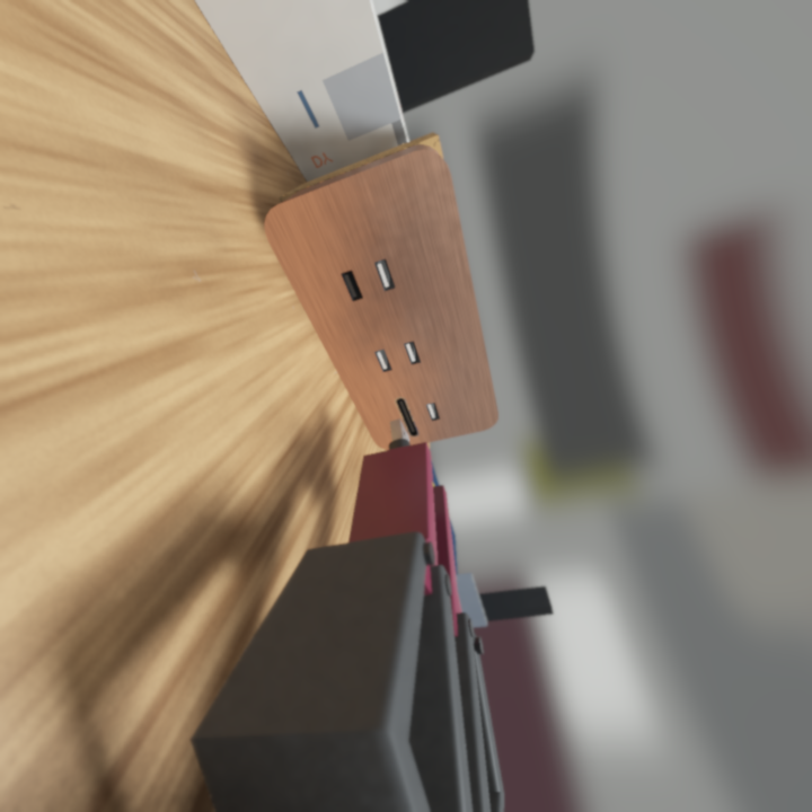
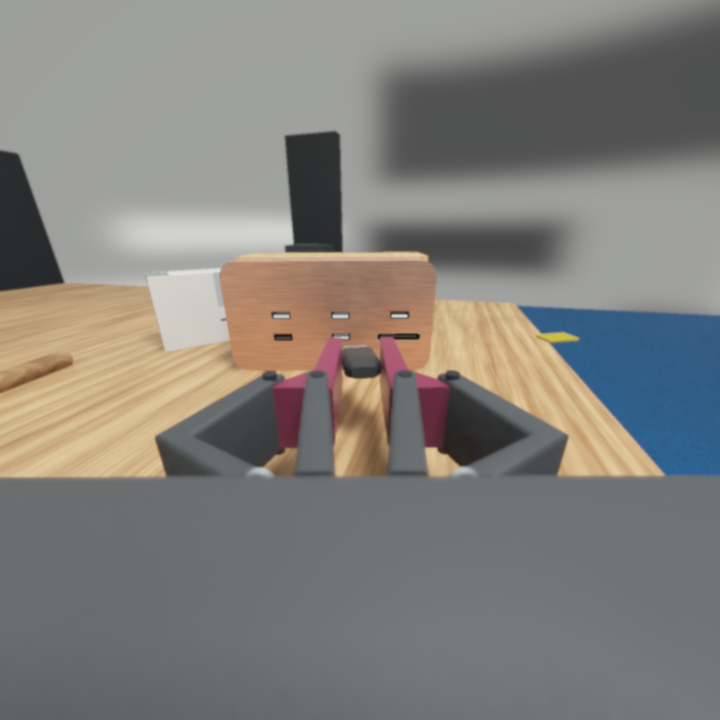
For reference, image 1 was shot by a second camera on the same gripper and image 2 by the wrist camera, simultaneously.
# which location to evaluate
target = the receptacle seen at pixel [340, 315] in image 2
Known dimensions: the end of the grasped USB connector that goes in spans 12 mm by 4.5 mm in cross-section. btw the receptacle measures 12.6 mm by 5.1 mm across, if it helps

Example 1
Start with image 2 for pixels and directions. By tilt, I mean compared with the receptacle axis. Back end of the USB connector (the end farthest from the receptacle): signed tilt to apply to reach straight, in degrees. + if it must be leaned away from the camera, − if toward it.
7°

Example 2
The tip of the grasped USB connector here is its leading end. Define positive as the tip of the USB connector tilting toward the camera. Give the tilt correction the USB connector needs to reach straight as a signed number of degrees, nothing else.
7

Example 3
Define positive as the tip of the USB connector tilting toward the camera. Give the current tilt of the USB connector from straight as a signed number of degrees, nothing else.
-7

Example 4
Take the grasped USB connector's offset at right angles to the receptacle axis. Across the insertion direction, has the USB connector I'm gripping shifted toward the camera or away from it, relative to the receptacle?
It has shifted away from the camera.

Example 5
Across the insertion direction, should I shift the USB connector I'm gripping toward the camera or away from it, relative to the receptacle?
I should shift it toward the camera.

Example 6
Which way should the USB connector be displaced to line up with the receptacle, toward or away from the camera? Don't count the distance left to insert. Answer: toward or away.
toward

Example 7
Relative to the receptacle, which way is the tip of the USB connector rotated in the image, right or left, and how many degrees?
Left, 5 degrees

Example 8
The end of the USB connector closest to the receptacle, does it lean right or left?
It leans left.

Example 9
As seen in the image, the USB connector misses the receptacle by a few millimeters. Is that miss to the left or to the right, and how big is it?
To the right, 11.4 mm

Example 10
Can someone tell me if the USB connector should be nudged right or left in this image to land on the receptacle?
It should be nudged left.
